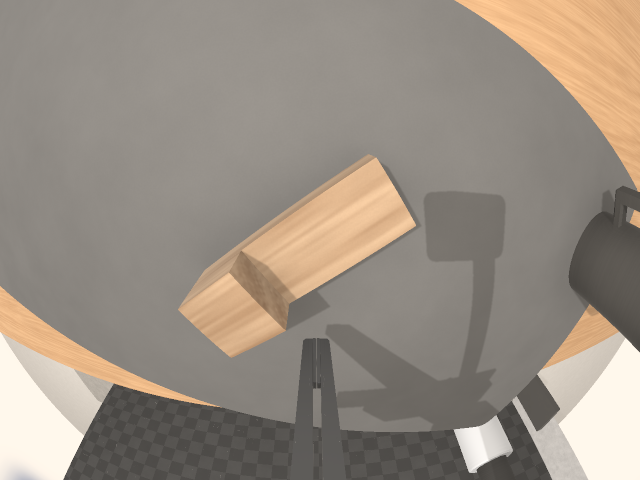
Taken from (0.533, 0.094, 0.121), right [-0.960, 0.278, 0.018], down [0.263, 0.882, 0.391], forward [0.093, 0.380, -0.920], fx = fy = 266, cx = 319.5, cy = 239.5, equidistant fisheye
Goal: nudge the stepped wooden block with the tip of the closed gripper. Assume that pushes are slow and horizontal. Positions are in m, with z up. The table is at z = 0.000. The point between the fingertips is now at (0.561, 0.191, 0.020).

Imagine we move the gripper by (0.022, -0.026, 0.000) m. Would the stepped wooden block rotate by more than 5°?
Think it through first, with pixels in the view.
The push goes from (316, 341) to (258, 313).
In the view, it goes mostly left.
The center of mass is at (279, 266). Projected to the push's height, it's at (277, 273).
The push's line passes below the center of mass.
Pushing left, below the center of mass, turns it clockwise.
Answer: Yes.

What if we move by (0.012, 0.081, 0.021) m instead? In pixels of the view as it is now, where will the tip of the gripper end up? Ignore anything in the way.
(333, 440)
